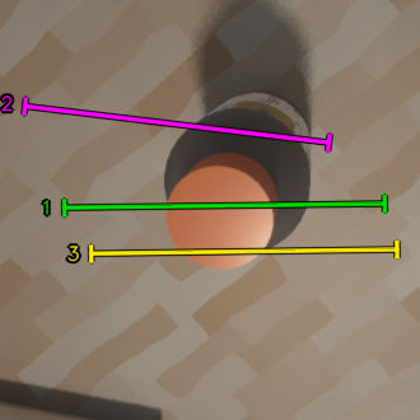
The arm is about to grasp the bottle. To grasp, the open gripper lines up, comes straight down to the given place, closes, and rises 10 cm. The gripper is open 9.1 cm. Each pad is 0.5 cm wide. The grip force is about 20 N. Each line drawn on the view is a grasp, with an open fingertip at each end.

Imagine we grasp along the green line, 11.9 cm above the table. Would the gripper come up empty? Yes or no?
No
